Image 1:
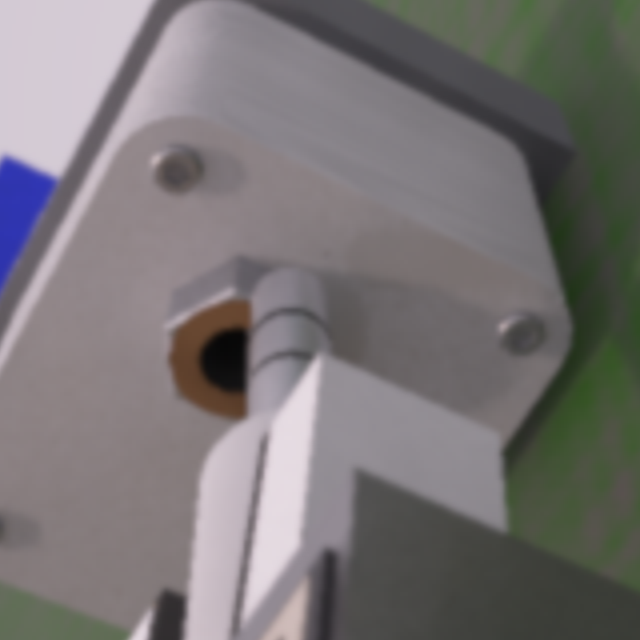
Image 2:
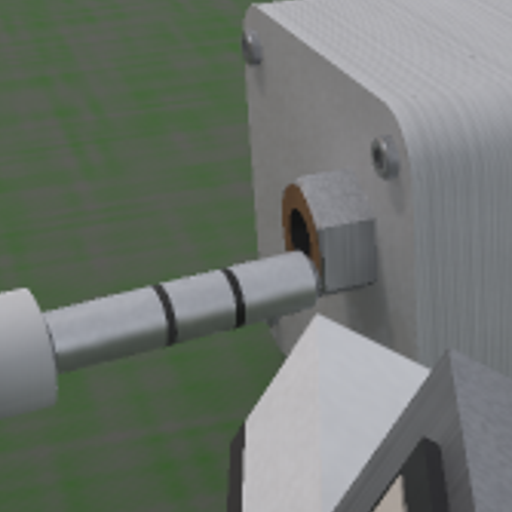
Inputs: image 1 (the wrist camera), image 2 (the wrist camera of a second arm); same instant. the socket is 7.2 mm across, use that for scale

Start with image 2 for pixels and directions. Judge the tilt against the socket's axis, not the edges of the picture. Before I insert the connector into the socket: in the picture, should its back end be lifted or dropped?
Lifted
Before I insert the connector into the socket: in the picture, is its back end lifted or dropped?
Dropped
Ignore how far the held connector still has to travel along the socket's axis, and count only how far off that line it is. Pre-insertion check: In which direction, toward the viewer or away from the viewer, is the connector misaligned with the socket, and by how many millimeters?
Toward the viewer, 8.0 mm
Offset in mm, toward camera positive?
8.0 mm
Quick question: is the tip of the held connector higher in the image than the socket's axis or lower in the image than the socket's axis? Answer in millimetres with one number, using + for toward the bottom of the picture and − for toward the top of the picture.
4.2
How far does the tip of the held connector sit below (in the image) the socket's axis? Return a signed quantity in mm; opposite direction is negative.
4.2
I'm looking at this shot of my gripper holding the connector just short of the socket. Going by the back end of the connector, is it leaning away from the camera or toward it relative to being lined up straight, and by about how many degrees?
Toward the camera, 5°
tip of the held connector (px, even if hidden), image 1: x=289, y=296
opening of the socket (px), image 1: x=238, y=360
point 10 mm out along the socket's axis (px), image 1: x=228, y=425
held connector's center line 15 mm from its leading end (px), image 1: x=290, y=379
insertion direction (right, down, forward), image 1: [-0.06, -0.37, 0.93]
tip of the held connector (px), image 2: x=311, y=277
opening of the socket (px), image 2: x=300, y=239
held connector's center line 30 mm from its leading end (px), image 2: x=37, y=346
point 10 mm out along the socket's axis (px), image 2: x=214, y=256
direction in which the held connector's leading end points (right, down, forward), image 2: [0.90, -0.22, 0.38]
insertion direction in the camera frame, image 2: [0.94, -0.18, 0.30]
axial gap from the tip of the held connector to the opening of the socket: 2.1 mm
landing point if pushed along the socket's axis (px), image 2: x=329, y=274
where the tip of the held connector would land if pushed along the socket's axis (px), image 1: x=290, y=285
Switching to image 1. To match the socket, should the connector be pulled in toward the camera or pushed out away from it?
Pushed out
